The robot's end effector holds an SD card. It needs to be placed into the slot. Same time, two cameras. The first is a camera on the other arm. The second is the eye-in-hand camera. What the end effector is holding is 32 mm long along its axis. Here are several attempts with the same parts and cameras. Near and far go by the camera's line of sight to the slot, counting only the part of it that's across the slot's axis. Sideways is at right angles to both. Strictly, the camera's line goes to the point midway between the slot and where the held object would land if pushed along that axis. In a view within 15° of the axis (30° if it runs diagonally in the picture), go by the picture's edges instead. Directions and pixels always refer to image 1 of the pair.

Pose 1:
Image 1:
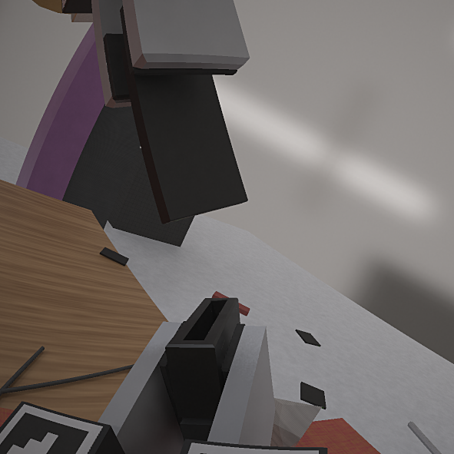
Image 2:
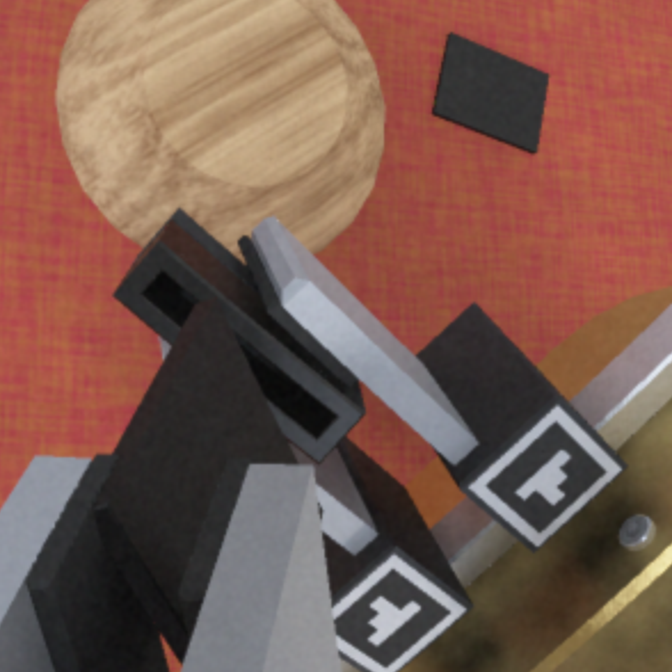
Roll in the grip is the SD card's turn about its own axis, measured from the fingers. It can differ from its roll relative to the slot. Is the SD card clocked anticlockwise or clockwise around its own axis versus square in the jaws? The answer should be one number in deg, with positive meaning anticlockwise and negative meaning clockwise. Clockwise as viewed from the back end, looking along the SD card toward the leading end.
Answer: 18

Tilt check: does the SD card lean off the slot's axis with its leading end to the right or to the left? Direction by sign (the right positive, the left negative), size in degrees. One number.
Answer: 15

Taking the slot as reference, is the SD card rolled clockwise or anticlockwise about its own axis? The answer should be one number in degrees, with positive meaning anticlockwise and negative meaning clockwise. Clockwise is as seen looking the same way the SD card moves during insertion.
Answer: -27

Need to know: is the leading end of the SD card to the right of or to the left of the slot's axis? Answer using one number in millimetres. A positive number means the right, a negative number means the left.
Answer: 2.1

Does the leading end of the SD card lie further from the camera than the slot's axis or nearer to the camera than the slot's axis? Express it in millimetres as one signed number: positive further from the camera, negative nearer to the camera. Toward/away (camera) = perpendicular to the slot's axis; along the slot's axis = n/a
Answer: -1.9
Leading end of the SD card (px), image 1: [210, 211]
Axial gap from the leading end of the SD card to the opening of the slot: 20.5 mm

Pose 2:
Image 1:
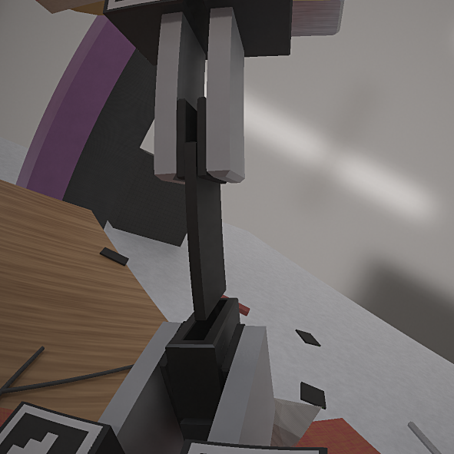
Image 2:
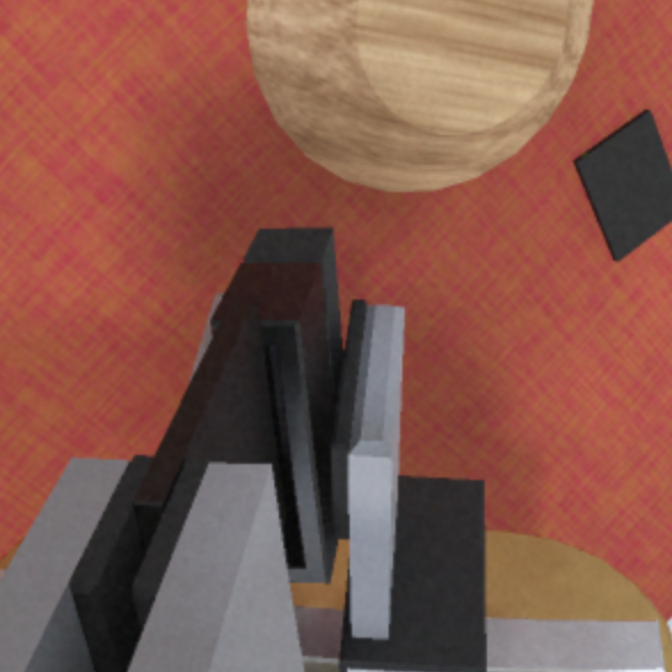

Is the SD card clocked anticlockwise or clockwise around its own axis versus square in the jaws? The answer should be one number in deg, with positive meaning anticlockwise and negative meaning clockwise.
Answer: 0

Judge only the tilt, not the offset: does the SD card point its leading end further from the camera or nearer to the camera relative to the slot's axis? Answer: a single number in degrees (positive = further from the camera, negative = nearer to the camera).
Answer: 0

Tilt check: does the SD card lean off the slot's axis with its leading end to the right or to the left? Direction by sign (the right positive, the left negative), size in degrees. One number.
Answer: 0

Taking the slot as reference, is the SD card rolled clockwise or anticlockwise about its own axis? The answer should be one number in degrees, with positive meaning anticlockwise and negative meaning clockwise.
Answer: 0

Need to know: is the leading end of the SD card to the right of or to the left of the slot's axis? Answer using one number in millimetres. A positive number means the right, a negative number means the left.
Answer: 1.3

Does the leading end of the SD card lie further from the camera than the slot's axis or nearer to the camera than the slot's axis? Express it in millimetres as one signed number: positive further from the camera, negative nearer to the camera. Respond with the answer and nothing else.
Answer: 6.2
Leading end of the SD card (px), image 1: [212, 303]
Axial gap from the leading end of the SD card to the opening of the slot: 0.9 mm

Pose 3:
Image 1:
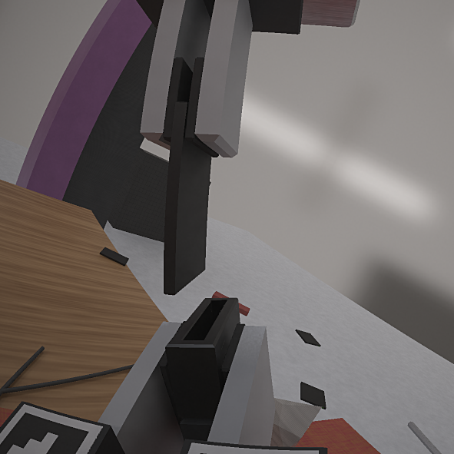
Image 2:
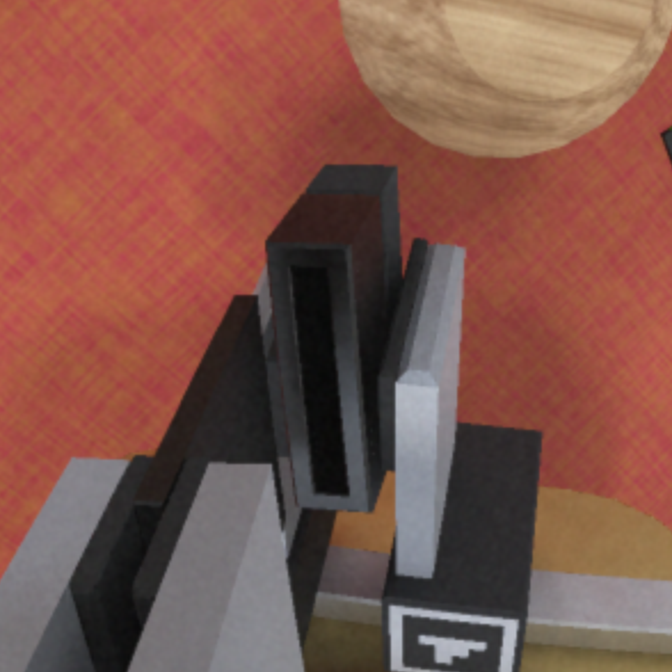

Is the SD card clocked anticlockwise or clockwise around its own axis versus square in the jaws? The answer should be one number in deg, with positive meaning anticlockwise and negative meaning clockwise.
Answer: 0

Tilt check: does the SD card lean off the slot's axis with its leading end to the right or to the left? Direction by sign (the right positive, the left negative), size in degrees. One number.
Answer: -6

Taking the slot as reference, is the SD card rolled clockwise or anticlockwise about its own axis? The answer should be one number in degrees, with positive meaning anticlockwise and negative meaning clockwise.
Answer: 0

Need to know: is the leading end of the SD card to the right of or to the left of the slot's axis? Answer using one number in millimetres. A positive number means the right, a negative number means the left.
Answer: -3.3

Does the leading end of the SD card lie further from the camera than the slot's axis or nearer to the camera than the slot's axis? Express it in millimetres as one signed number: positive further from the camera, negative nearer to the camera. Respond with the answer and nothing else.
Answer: 2.1
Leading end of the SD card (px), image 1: [187, 280]
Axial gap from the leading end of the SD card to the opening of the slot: 7.1 mm

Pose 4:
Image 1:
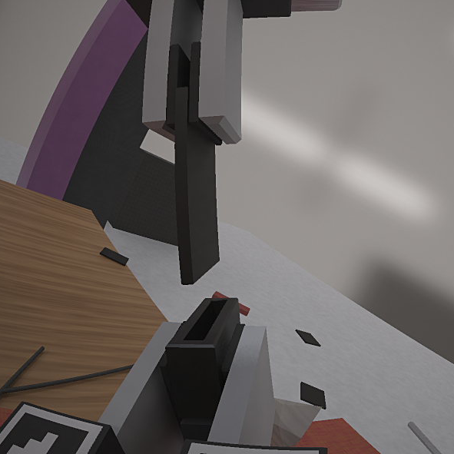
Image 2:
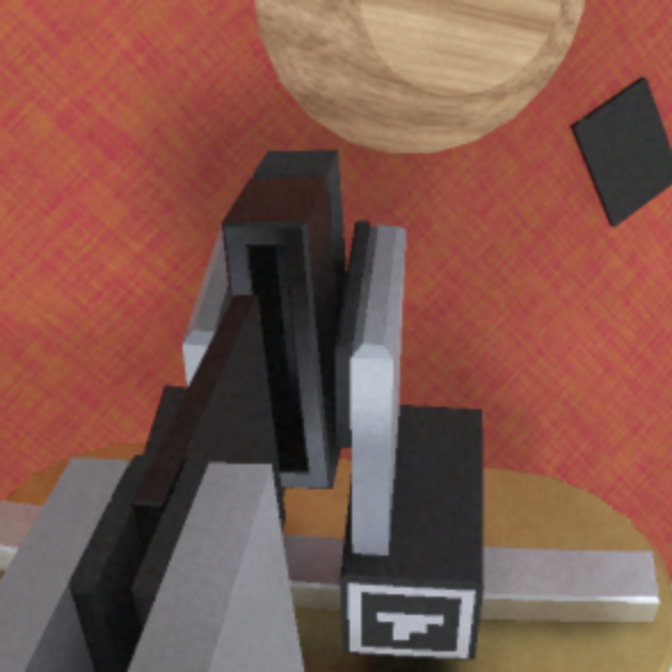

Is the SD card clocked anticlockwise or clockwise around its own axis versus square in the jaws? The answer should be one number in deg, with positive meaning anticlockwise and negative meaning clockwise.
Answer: 0

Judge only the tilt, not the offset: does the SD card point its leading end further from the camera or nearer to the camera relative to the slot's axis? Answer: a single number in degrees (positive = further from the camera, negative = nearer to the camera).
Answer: 0

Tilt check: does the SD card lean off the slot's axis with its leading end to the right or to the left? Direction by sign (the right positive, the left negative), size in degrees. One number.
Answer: 0

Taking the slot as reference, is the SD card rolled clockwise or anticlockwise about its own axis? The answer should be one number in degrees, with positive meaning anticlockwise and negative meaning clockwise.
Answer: 0

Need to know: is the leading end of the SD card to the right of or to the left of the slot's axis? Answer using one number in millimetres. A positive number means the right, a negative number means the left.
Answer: 0.0

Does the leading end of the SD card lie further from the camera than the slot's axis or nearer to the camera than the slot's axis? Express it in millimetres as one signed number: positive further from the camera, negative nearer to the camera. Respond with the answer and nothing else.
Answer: 0.0
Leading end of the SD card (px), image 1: [203, 271]
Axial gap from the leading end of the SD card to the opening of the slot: 9.1 mm

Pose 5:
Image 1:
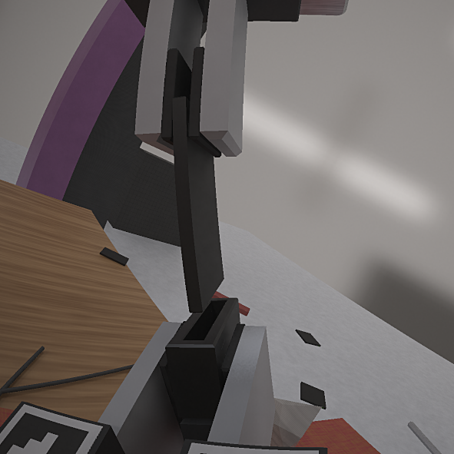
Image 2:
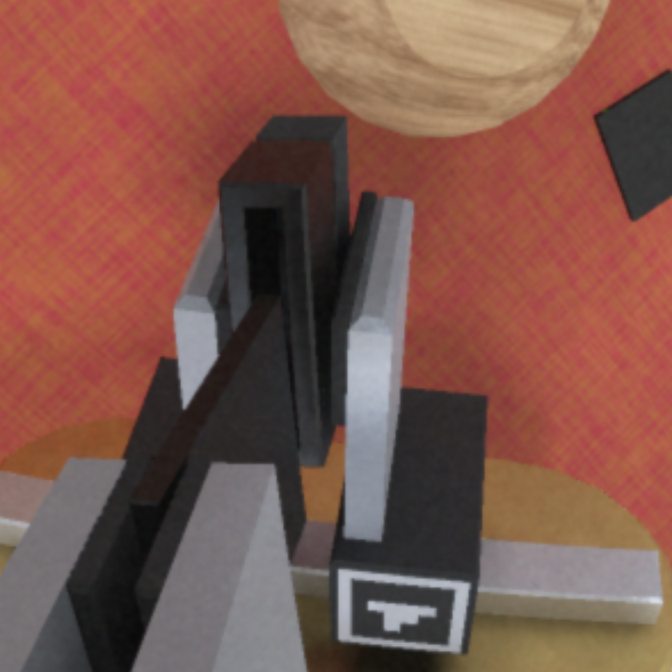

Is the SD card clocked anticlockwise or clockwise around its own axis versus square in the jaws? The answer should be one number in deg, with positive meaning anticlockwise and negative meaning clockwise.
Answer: 0

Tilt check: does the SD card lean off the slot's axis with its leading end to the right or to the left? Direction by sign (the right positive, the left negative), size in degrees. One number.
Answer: 2

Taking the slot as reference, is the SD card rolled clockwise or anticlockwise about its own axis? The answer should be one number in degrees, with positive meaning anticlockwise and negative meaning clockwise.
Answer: 2

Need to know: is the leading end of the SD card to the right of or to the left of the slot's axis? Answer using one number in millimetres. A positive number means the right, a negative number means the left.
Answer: 0.8

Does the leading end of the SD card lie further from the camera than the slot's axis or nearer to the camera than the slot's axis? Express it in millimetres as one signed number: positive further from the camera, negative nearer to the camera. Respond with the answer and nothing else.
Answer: -5.3
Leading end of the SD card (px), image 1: [209, 293]
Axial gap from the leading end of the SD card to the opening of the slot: 5.9 mm
